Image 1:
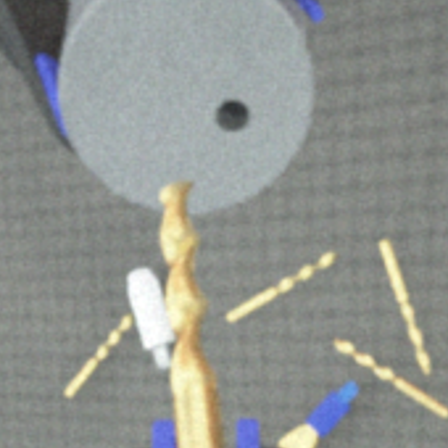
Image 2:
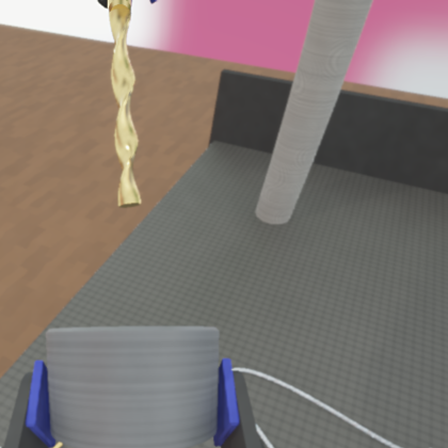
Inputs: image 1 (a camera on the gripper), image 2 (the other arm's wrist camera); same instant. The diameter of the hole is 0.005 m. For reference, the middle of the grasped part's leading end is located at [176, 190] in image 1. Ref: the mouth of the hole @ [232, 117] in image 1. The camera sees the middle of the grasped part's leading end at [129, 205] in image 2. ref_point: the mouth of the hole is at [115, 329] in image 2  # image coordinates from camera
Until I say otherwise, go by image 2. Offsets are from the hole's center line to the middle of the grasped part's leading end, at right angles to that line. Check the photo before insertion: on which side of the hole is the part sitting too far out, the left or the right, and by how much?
The right, 4 mm
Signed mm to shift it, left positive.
4 mm
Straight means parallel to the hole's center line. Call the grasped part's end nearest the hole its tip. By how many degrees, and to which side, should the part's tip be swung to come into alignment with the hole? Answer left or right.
2 degrees, left
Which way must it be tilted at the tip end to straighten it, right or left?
left
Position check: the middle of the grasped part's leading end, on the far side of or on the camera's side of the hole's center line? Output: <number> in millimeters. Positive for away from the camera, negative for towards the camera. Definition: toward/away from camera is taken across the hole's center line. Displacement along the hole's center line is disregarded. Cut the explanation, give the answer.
-9
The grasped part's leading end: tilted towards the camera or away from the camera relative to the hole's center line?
towards
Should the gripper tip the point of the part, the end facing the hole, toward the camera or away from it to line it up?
Away from it
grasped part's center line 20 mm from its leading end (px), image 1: [186, 294]
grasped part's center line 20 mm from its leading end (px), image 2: [124, 99]
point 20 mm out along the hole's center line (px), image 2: [113, 242]
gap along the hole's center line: 25 mm
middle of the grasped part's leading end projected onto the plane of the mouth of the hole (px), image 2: [131, 328]
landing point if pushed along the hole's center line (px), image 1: [176, 90]
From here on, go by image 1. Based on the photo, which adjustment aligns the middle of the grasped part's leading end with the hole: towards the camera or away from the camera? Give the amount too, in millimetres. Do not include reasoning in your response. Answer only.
5 mm away
